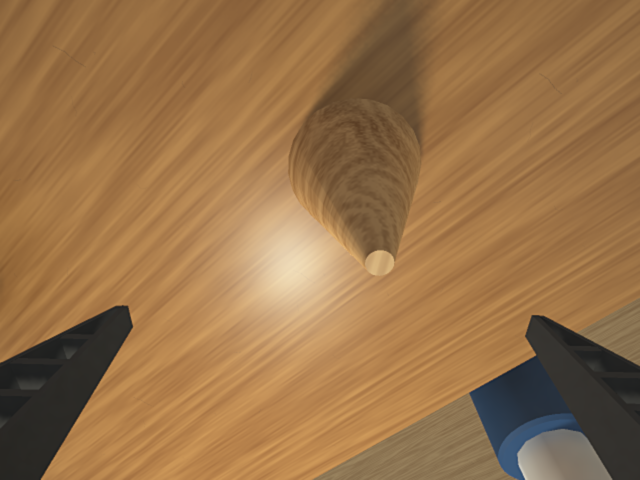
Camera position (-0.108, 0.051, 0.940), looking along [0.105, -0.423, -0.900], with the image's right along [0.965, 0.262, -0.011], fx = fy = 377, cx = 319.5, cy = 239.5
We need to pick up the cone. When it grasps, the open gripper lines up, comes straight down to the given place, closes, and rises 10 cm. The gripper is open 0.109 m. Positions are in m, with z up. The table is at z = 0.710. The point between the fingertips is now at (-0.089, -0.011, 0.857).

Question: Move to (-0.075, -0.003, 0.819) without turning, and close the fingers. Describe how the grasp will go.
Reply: It's held firmly, and lifts cleanly.

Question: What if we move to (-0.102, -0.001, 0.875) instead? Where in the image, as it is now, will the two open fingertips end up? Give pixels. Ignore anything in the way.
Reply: (32, 321) and (536, 333)

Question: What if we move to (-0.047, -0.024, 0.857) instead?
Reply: (273, 380) and (636, 389)
